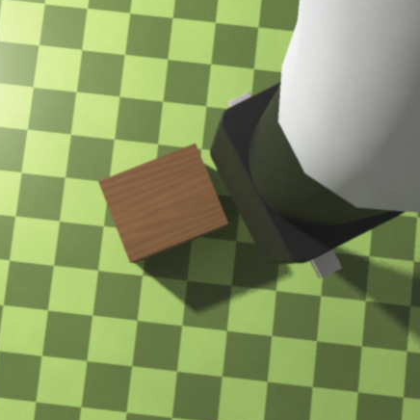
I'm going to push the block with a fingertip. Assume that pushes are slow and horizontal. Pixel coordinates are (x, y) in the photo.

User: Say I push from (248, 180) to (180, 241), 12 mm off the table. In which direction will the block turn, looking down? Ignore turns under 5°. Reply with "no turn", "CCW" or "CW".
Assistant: CW
